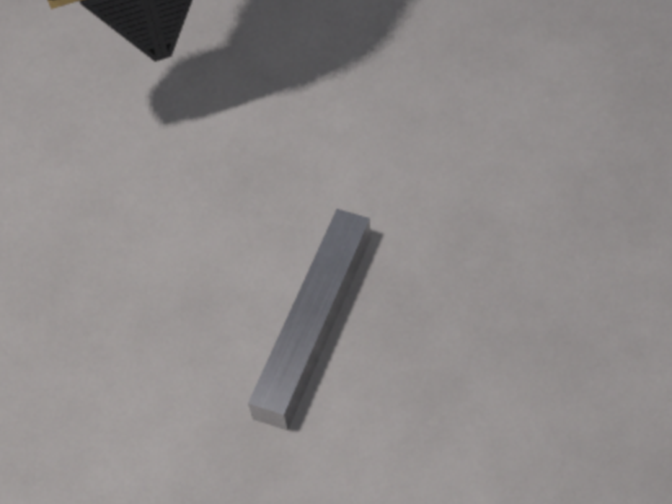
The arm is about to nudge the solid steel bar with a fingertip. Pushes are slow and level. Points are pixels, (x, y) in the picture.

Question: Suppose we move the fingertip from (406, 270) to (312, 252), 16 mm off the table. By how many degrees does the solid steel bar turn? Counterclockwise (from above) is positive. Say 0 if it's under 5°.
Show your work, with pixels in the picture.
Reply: In the picture, it goes mostly left.
The center of mass is at (313, 315). Projected to the push's height, it's at (312, 311).
The push's line passes above the center of mass.
Pushing left, above the center of mass, turns it counterclockwise.
Answer: 25
